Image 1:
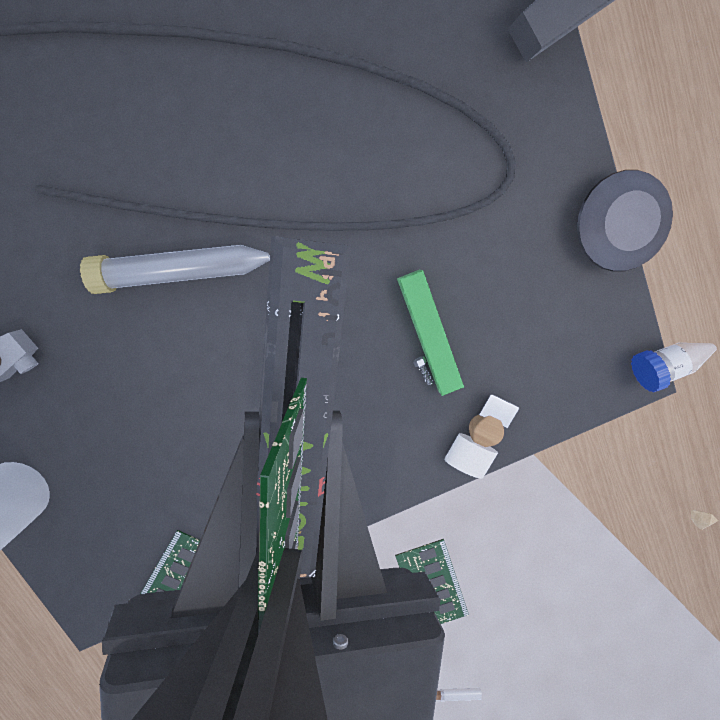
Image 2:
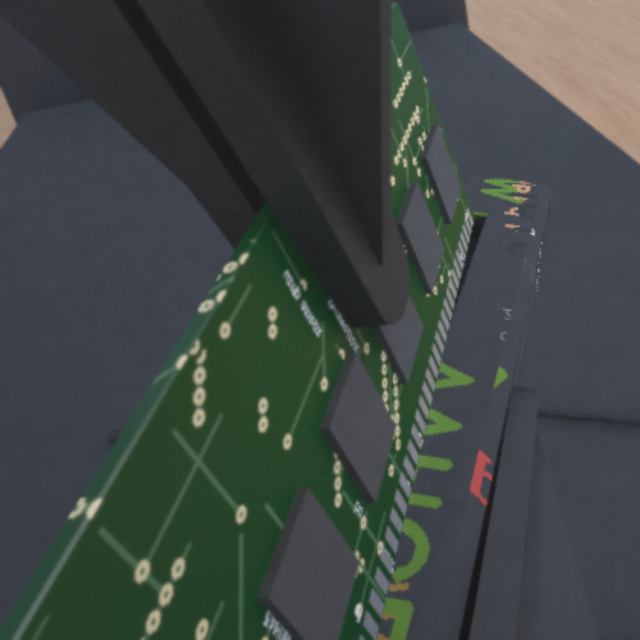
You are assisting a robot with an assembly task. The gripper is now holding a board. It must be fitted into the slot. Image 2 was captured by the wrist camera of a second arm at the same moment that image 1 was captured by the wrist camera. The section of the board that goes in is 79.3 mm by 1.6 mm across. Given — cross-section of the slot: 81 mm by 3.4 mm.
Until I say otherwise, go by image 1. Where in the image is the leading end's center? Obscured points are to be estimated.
(297, 499)
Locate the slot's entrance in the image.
(286, 438)
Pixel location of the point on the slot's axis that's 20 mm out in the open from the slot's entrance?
(293, 472)
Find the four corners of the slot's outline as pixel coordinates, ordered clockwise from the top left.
(291, 302), (303, 303), (281, 555), (270, 556)
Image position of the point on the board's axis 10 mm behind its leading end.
(291, 523)
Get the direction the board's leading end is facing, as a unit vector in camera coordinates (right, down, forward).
[0.05, -0.38, 0.92]
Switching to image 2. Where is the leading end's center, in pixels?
(420, 429)
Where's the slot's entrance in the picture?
(424, 361)
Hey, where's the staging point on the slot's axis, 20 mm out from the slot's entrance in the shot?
(425, 255)
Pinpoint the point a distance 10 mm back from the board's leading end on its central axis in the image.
(395, 380)
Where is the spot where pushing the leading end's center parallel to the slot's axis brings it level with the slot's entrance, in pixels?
(420, 460)
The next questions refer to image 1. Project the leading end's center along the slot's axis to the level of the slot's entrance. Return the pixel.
(295, 488)
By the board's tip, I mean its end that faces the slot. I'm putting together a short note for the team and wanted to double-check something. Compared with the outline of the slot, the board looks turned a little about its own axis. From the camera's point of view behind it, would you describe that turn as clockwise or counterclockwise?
Counterclockwise
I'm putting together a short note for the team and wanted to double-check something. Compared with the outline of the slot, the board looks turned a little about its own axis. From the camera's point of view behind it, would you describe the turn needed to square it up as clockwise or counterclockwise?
Clockwise
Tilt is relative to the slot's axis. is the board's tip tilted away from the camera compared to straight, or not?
no
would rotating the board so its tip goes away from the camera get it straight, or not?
yes
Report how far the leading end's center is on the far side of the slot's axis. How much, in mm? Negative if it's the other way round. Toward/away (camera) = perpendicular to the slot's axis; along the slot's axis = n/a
17.1
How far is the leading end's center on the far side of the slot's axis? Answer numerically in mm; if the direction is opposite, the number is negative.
17.1
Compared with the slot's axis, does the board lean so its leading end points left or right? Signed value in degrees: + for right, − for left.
18
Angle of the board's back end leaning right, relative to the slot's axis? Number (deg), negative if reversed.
-18
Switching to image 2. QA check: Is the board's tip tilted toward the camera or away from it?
The tip is tilted 4° away from the camera.
